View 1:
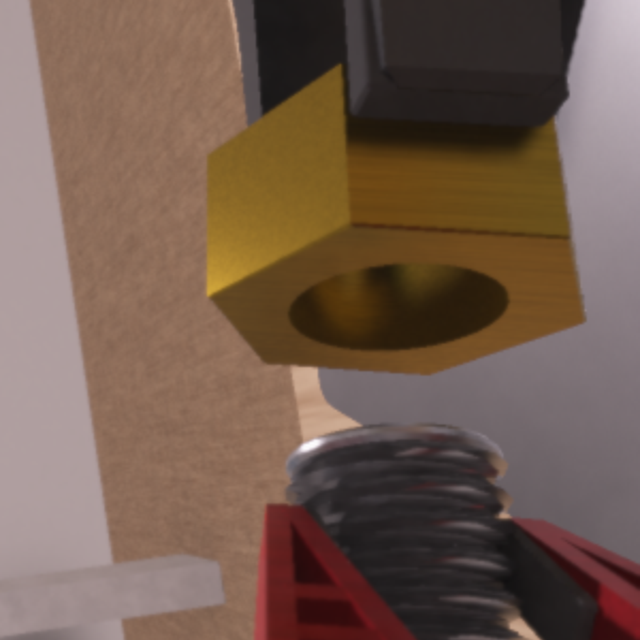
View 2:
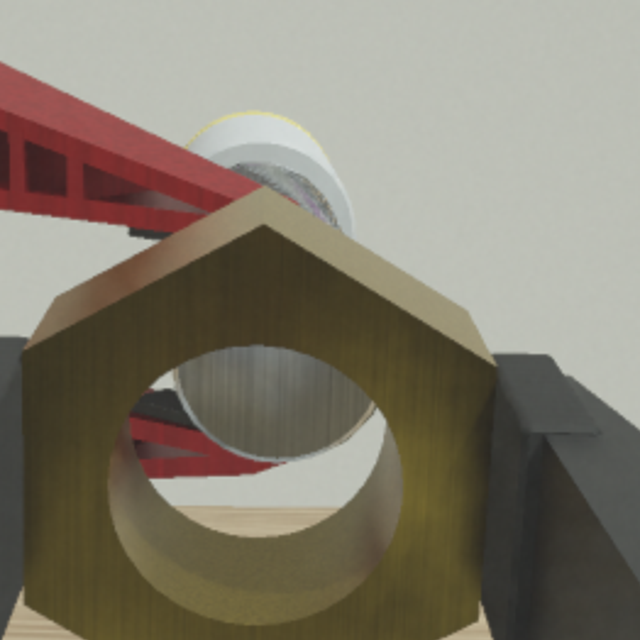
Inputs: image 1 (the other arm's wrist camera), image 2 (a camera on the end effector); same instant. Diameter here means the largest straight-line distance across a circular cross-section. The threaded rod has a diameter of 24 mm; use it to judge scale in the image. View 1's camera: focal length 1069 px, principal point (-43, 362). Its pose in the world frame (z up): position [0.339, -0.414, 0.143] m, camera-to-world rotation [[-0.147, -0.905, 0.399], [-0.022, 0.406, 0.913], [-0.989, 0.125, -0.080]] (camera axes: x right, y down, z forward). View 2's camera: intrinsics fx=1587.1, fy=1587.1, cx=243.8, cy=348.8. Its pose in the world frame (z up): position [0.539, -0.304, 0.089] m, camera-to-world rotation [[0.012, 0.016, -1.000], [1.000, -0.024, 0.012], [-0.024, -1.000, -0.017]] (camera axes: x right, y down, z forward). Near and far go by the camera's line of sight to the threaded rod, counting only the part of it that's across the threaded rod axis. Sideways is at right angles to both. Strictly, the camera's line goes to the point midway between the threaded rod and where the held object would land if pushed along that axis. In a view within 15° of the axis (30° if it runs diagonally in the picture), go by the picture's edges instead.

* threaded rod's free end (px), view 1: (389, 456)
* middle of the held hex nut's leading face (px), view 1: (395, 310)
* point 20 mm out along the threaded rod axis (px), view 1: (374, 302)
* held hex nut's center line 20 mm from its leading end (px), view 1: (384, 167)
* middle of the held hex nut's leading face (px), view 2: (257, 416)
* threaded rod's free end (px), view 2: (279, 360)
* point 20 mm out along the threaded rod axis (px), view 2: (288, 410)
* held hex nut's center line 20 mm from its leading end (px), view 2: (255, 487)
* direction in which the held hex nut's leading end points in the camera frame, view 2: [0.02, -0.25, 0.97]
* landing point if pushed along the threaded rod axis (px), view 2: (253, 371)
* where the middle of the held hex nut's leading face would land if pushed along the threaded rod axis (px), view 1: (410, 449)

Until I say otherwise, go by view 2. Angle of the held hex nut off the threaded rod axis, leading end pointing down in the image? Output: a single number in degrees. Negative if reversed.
-1

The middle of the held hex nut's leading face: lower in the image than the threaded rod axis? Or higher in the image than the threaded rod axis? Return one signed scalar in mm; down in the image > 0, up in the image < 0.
1.3

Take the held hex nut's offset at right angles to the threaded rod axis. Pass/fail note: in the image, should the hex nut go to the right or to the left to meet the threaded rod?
To the right

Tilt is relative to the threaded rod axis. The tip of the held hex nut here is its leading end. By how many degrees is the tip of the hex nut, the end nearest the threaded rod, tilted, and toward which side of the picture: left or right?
2° to the right

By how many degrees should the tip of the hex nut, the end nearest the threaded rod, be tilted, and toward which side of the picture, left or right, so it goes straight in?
2° to the left
